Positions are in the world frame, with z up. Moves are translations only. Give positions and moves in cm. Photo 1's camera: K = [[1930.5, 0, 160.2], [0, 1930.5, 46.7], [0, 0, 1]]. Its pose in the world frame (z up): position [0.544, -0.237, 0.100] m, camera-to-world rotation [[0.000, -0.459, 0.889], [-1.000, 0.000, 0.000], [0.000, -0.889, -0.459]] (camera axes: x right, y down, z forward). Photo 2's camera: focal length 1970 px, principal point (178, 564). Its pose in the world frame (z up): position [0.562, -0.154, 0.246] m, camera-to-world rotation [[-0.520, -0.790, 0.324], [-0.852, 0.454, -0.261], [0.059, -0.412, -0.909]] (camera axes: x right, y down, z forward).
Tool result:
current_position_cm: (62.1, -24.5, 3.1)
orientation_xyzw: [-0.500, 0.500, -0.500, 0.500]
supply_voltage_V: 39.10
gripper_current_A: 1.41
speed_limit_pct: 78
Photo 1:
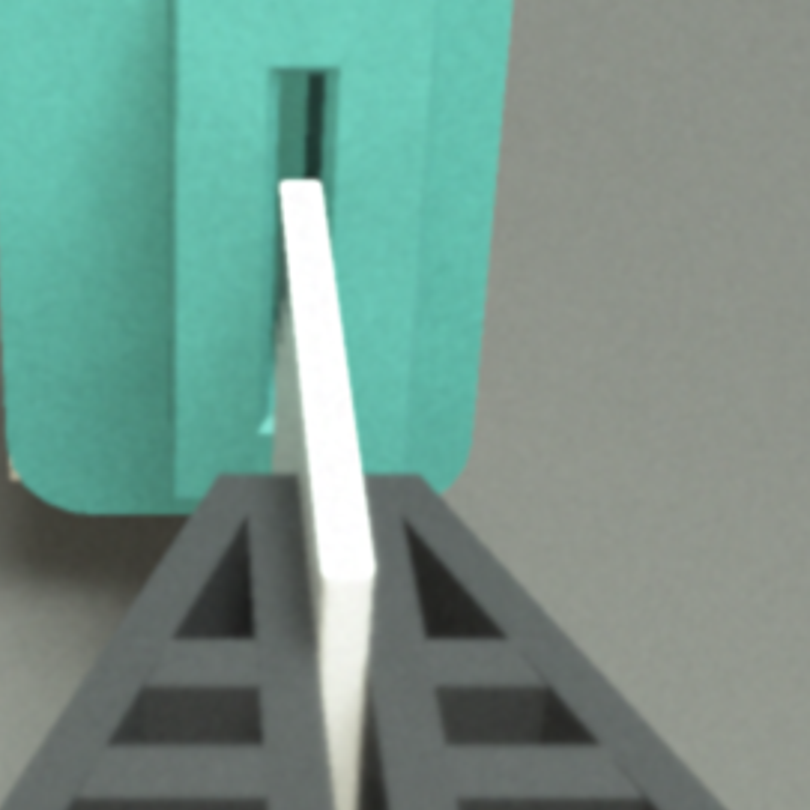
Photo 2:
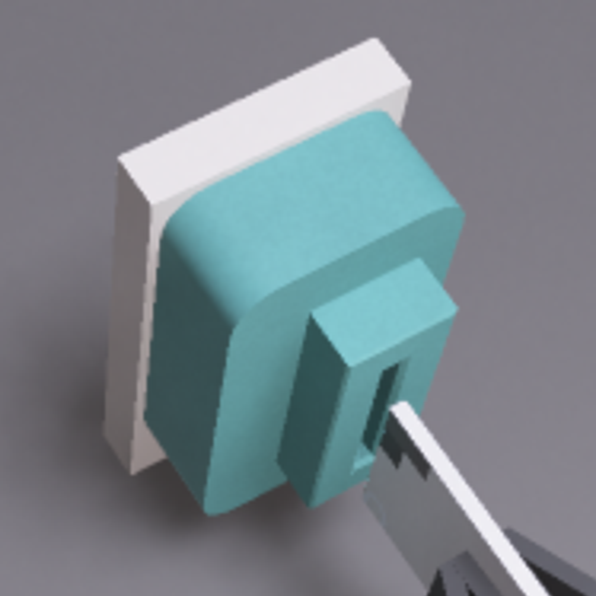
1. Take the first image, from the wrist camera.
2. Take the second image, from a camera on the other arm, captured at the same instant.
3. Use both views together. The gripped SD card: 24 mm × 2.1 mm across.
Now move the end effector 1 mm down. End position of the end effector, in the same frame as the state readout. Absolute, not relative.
(62.1, -24.5, 3.0)
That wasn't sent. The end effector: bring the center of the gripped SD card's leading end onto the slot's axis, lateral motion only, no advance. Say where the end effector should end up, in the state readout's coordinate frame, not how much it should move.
(62.1, -24.5, 3.6)
